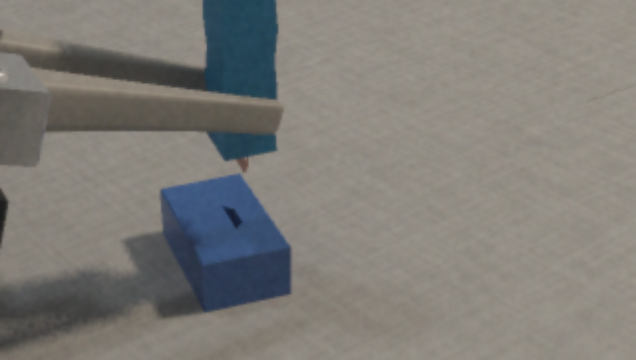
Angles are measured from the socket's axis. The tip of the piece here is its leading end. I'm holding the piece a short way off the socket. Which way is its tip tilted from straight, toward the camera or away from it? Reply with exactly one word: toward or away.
away
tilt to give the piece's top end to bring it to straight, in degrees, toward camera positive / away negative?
-3°
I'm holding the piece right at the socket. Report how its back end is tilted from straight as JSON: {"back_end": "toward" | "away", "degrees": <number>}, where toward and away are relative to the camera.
{"back_end": "toward", "degrees": 3}
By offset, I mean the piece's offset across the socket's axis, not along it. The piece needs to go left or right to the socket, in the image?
Left
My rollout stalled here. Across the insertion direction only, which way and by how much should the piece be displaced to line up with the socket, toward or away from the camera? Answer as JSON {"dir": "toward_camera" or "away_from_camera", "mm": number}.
{"dir": "away_from_camera", "mm": 4.1}
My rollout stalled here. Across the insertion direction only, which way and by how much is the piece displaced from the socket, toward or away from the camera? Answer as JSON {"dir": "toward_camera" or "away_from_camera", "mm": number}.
{"dir": "toward_camera", "mm": 4.1}
